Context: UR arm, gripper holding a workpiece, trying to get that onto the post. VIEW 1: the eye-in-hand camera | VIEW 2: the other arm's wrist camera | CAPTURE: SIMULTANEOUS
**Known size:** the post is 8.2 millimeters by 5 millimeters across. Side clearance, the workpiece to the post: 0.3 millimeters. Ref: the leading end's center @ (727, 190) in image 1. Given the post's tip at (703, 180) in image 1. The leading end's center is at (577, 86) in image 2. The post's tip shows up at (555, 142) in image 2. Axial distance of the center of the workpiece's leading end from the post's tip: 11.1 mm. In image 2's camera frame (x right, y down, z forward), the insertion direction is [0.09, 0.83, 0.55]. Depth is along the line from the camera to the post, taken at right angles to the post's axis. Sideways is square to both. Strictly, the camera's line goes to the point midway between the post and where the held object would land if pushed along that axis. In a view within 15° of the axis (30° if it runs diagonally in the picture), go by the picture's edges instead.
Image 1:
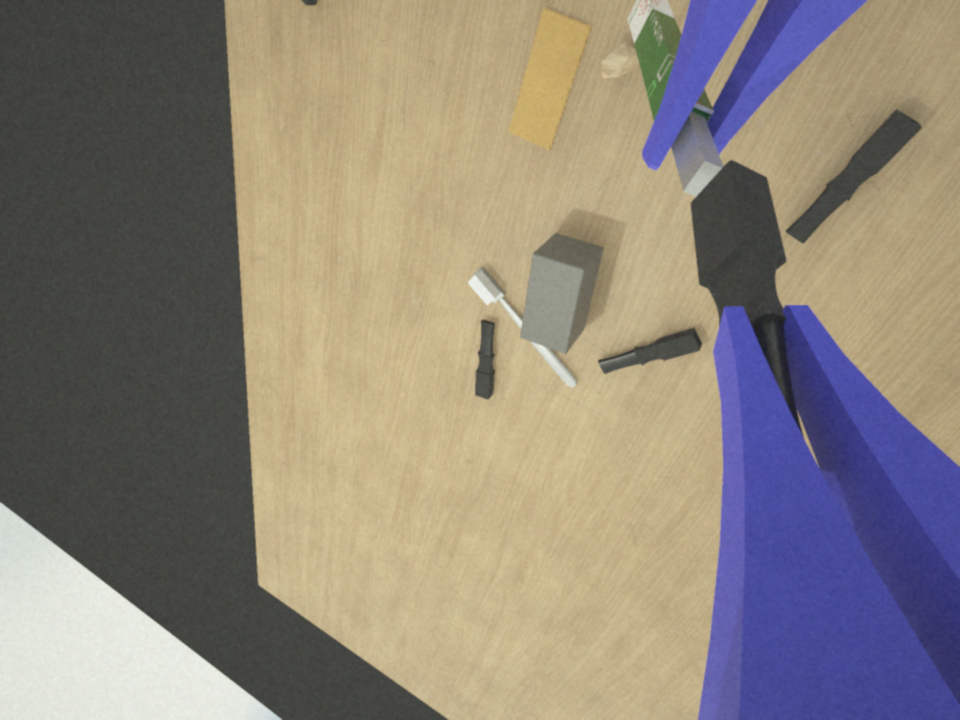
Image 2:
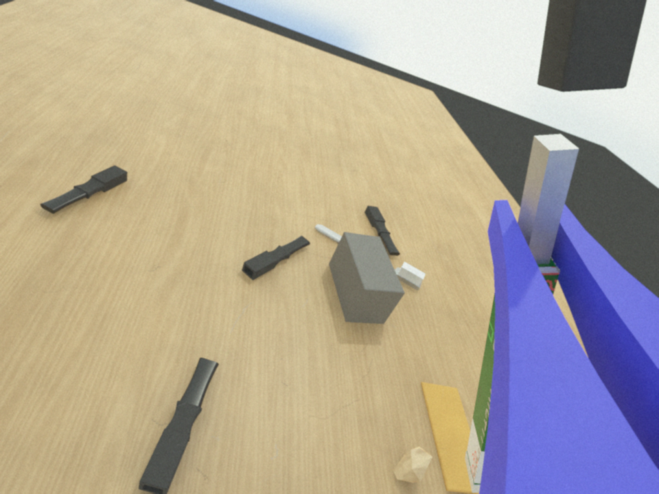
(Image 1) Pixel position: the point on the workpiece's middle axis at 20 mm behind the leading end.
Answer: (738, 257)
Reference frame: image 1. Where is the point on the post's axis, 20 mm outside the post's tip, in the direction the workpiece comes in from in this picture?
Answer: (720, 231)
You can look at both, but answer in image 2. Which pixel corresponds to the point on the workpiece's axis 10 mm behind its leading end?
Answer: (590, 18)
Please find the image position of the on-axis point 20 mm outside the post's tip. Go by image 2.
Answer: (581, 23)
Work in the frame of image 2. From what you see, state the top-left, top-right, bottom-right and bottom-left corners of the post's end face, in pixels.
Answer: (534, 135), (560, 134), (578, 148), (549, 150)
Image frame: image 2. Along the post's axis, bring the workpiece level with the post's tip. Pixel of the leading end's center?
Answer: (562, 150)
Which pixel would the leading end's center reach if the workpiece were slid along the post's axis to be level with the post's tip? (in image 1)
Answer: (717, 164)
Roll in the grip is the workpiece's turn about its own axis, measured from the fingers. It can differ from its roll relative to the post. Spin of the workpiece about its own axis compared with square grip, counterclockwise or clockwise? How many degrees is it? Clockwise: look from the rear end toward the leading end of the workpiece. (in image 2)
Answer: 28 degrees clockwise
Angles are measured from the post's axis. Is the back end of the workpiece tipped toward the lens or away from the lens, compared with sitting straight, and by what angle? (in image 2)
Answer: Away from the lens, 7°
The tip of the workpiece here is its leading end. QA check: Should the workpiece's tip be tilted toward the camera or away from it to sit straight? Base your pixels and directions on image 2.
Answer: The tip should be tilted 7° away from the camera.
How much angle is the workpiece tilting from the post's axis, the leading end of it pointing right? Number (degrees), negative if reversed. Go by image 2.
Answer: 3
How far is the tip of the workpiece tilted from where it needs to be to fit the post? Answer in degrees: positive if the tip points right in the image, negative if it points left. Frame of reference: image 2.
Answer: +3°
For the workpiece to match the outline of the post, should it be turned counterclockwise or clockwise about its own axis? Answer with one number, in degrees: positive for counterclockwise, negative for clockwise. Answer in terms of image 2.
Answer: 3
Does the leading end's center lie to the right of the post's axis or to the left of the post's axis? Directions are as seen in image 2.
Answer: right
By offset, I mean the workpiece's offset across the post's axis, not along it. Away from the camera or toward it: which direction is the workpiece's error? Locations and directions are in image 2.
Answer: Toward the camera.
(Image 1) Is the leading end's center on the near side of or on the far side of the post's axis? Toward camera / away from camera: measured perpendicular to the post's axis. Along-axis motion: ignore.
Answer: near side
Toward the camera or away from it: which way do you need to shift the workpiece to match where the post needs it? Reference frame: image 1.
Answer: Away
